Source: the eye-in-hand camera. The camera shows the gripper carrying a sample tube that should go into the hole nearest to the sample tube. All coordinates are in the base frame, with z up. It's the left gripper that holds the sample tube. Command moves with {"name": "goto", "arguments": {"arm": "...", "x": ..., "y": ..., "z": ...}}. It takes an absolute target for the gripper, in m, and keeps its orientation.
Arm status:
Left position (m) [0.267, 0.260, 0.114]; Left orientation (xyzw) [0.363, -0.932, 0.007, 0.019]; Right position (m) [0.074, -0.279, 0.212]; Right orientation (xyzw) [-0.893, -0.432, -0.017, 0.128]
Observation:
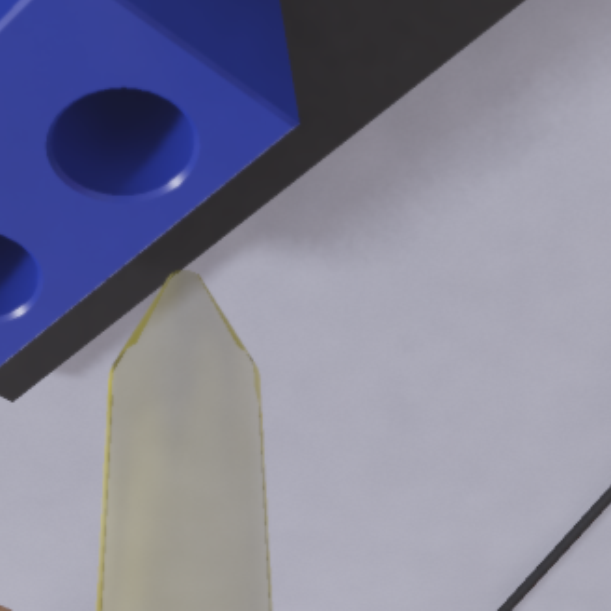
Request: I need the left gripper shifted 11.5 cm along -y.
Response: {"name": "goto", "arguments": {"arm": "left", "x": 0.267, "y": 0.145, "z": 0.114}}
